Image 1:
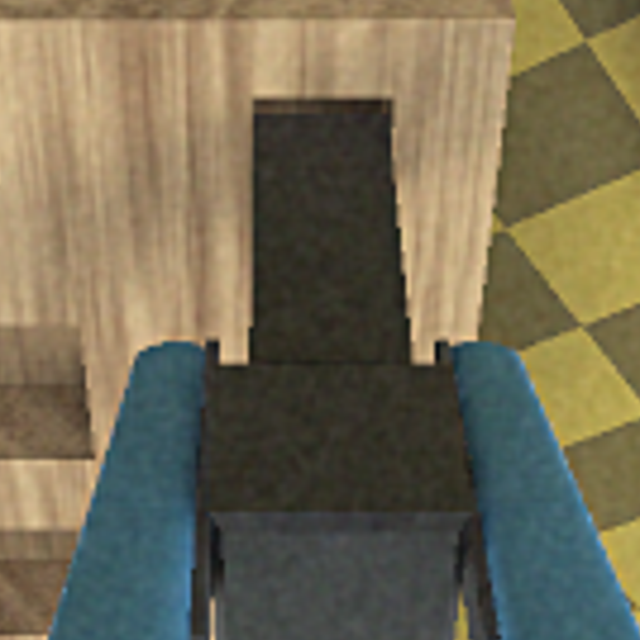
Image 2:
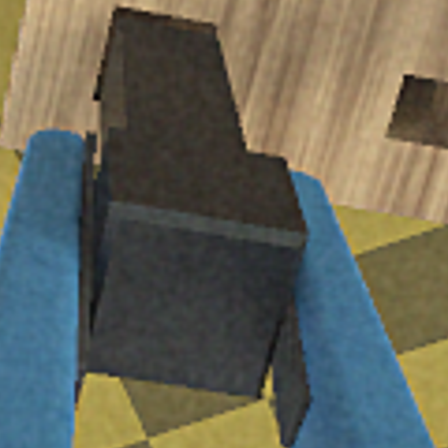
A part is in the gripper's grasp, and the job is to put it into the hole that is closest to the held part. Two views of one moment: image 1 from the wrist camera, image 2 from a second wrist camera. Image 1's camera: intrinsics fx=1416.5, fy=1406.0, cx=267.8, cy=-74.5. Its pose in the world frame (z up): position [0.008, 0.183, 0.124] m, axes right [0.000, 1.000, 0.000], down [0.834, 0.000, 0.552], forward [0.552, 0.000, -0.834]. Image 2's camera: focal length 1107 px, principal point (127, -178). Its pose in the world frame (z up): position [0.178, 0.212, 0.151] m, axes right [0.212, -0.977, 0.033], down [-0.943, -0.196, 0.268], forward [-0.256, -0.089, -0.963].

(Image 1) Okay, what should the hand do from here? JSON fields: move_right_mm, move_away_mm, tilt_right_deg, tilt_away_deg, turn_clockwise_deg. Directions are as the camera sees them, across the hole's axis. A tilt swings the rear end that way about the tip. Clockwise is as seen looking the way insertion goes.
{"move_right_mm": 0.3, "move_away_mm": 0.2, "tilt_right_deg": 0, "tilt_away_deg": -1, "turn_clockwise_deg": 0}
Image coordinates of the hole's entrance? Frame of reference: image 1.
(321, 151)
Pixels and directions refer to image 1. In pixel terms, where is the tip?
(318, 157)
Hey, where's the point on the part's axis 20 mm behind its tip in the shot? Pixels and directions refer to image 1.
(325, 308)
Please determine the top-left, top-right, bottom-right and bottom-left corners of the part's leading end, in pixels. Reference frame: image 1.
(259, 113), (380, 113), (375, 199), (259, 199)
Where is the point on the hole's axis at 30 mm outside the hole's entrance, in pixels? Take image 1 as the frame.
(332, 386)
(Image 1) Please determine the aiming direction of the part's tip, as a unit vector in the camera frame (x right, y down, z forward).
[0.00, -0.56, 0.83]
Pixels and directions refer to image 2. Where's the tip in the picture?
(157, 69)
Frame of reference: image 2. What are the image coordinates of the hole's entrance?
(155, 62)
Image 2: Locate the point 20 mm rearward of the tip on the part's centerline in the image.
(167, 148)
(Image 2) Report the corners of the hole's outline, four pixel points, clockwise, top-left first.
(114, 5), (219, 24), (194, 118), (92, 100)
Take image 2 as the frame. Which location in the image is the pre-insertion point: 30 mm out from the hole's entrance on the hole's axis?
(170, 191)
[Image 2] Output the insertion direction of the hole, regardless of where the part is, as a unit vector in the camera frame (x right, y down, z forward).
[-0.03, -0.27, 0.96]
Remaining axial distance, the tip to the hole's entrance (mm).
1.3 mm
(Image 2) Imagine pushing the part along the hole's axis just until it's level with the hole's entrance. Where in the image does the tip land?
(156, 64)
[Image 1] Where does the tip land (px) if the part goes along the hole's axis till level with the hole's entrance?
(318, 149)
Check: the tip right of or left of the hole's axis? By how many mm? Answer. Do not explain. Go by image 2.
0.2 mm right
